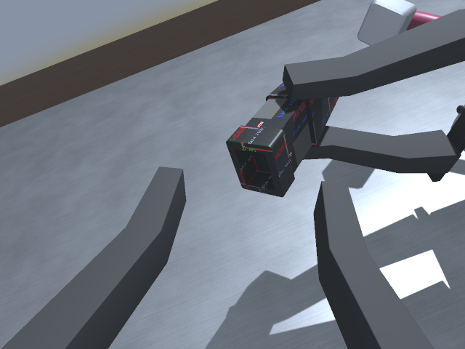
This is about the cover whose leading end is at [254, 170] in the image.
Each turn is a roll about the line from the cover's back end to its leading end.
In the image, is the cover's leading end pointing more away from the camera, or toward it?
toward
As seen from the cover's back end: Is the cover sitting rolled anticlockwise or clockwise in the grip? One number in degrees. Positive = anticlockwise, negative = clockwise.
-20
